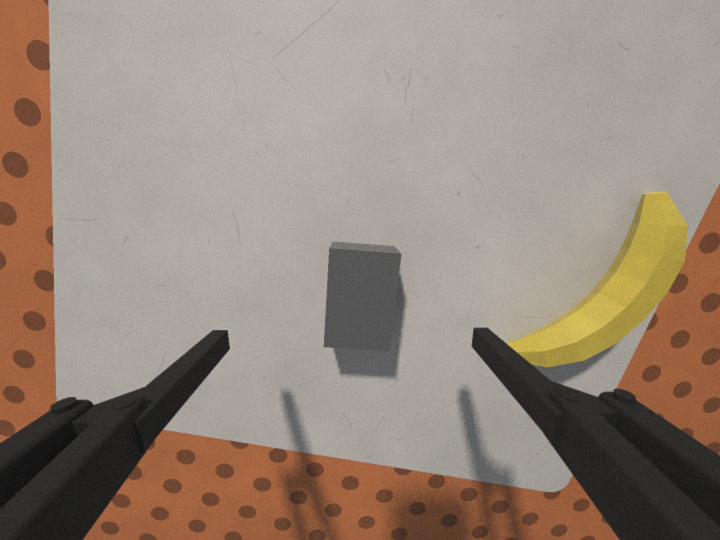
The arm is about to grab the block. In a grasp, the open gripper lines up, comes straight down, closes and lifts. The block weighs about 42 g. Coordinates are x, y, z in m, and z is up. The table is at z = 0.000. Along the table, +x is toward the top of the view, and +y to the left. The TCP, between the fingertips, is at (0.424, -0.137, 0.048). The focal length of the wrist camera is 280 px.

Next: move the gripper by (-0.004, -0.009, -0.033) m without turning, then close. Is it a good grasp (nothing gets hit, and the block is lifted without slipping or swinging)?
Yes.
